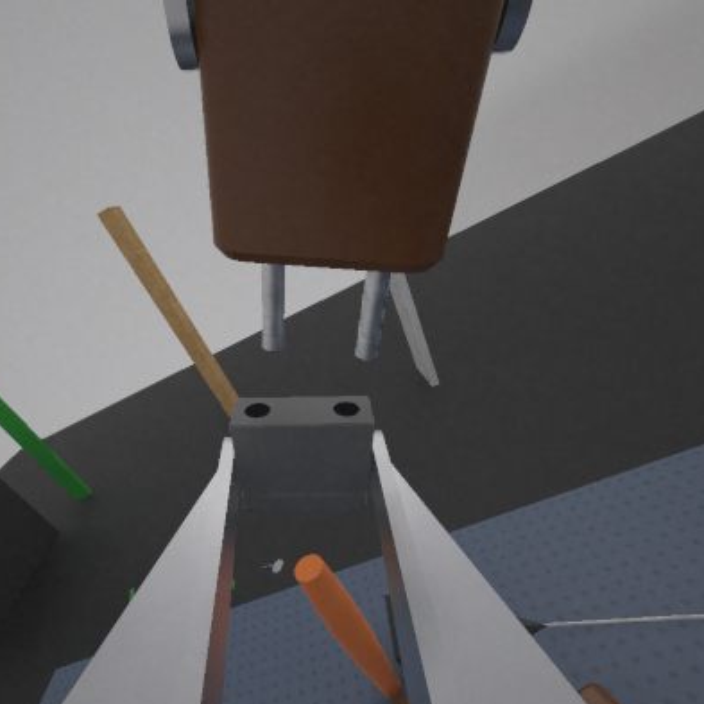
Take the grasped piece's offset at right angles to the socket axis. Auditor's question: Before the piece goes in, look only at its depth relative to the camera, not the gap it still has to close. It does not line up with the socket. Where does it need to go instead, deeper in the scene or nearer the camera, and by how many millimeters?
Nearer the camera, 4.0 mm
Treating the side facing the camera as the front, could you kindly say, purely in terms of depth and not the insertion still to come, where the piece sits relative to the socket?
Behind it
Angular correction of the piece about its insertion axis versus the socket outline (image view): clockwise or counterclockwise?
counterclockwise
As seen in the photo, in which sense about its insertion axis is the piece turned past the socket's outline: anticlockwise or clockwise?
clockwise
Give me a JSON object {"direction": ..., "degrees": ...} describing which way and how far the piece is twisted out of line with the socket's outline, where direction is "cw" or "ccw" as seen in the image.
{"direction": "cw", "degrees": 7}
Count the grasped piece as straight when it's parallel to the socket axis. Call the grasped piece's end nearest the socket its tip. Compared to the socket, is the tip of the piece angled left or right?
Left.
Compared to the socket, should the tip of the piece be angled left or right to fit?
Right.
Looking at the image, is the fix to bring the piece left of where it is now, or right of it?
The fix is to bring it left.
